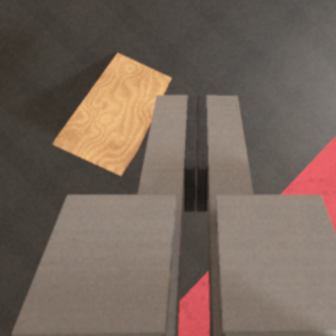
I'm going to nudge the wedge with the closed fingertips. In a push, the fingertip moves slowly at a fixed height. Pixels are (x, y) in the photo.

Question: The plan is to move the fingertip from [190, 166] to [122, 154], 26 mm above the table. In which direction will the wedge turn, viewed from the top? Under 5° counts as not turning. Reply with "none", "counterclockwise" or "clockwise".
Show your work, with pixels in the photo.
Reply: In the photo, it goes mostly left.
The center of mass is at [117, 116]. Projected to the push's height, it's at [112, 119].
The push's line passes below the center of mass.
Pushing left, below the center of mass, turns it clockwise.
Answer: clockwise
